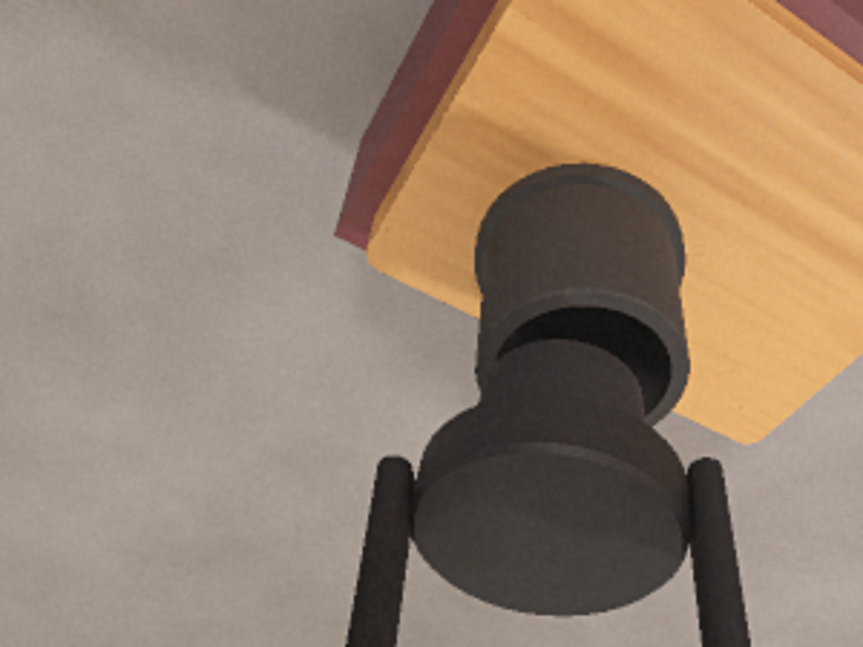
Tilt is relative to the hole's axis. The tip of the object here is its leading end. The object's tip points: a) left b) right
b

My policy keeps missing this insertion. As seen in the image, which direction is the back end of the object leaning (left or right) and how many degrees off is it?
Left, 5 degrees

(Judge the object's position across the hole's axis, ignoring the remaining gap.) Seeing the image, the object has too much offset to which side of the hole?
The left

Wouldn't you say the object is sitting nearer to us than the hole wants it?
No

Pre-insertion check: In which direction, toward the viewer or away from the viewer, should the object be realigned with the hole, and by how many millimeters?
Toward the viewer, 2.6 mm
